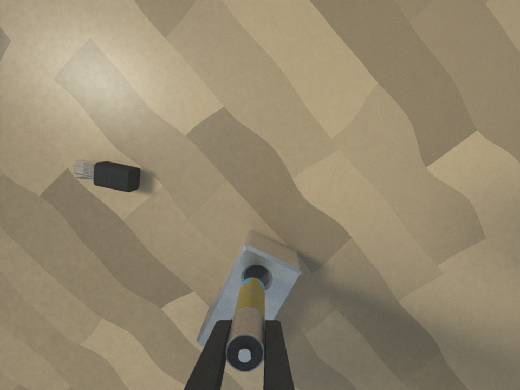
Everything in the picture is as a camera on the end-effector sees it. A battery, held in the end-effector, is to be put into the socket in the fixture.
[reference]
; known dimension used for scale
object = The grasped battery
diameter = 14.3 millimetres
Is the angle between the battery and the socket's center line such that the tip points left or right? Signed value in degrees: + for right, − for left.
-0.9
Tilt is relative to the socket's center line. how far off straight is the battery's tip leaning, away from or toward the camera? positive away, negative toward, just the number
+10.1°
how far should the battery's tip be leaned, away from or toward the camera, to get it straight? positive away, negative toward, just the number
-10.1°
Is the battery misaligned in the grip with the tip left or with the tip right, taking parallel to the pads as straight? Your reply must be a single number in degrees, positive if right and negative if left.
-1.5
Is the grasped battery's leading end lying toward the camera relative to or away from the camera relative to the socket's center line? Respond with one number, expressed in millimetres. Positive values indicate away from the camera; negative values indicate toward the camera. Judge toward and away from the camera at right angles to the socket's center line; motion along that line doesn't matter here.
0.7
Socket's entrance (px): (256, 278)
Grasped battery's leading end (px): (252, 289)
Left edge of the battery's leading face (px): (240, 287)
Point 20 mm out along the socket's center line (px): (254, 300)
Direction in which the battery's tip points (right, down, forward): [0.00, -0.04, 1.00]
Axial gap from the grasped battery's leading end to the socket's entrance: 10.3 mm
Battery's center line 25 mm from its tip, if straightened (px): (247, 322)
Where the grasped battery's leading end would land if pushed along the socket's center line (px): (254, 279)
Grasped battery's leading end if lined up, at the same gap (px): (255, 288)
